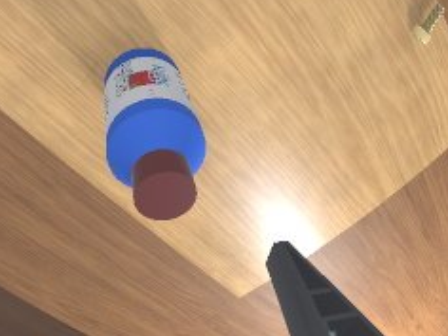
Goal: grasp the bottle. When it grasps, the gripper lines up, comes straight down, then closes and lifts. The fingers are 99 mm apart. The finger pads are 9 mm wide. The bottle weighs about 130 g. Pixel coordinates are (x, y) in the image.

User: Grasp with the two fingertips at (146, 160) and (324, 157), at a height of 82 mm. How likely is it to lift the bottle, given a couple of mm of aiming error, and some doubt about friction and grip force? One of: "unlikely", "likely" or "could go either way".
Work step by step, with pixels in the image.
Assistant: Way in: a finger hits the bottle at (148, 207).
Answer: unlikely
